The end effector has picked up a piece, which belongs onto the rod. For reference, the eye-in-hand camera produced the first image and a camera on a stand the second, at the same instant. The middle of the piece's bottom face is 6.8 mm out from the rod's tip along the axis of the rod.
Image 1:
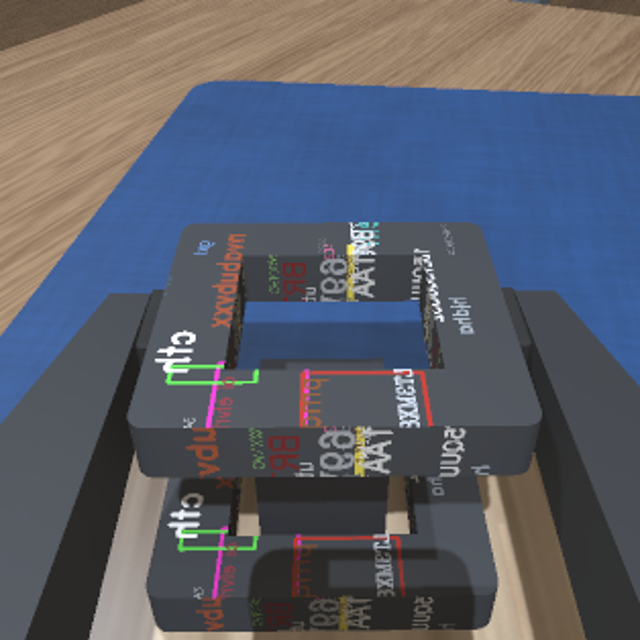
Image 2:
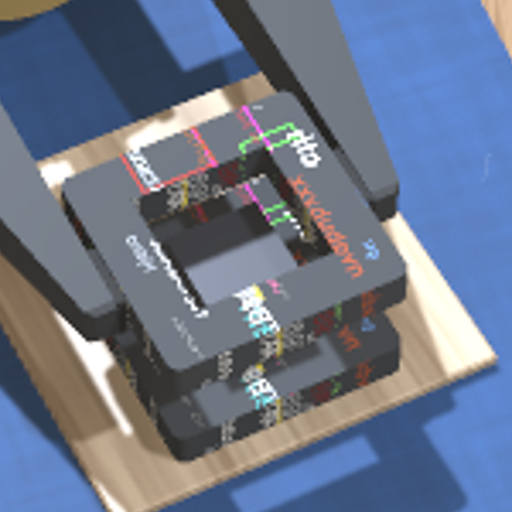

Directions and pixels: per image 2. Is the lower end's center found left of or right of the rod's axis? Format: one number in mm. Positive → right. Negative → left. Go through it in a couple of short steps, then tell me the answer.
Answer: Lower end at (233, 254), rod at (233, 256)
Gap along the axis ≈ 6.8 mm
Pushed straight on, it lands at (233, 272)
Its miss has a component of 0.5 px left
Scale that way ≈ 4.45 px/mm
Offset = 0.5 / 4.45 = 0.1 mm
So: -0.1
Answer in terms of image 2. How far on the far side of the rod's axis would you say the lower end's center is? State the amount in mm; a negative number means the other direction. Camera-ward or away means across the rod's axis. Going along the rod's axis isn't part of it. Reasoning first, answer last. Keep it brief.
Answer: Image 2: lower end at (233, 254), rod at (233, 256)
Image 1: lower end at (333, 354), rod at (321, 399)
Let g be the gap along the axis, d the offset away from image 2's camera, and s the offset to the right in image 2
s ≈ -0.1 mm
In image 2 it looks 0.4 mm out along the axis: 0.6 g + 0.8 d = 0.4
In image 1 it looks 7.8 mm out along the axis: 0.75 g - 0.59 d + 0.3 s = 7.8
Solving: g = 6.8 mm, d = -4.6 mm
So: -4.6
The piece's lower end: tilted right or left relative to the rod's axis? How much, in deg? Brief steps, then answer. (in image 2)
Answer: Lower end at (233, 254)
10 mm back along its center line: (232, 226)
If it were straight, that would be at (232, 226)
The difference has a component of 0.0 px left
At about 4.56 px/mm, that's 0.0 / 4.56 = 0.0 mm
Its top leans asin(0.0 / 10) = 0° that way
So: 0°
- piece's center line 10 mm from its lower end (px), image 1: (333, 307)
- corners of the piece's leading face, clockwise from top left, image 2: (59, 209), (288, 116), (411, 299), (174, 400)
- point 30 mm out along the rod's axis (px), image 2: (232, 173)
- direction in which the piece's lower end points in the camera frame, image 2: [0.02, 0.53, 0.85]
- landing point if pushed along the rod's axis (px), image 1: (333, 384)
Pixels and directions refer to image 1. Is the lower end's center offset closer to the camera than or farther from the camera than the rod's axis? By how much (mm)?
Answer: farther, 4.0 mm
